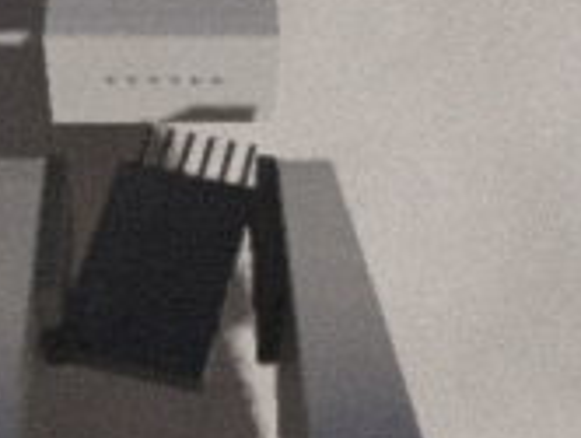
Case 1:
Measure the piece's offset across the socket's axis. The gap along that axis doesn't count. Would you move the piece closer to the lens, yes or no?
Yes
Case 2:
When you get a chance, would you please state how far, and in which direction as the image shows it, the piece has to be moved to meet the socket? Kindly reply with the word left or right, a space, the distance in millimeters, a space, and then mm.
left 4.7 mm
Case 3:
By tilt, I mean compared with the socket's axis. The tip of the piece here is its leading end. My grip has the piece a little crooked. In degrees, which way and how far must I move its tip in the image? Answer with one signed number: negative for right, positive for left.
14.6°
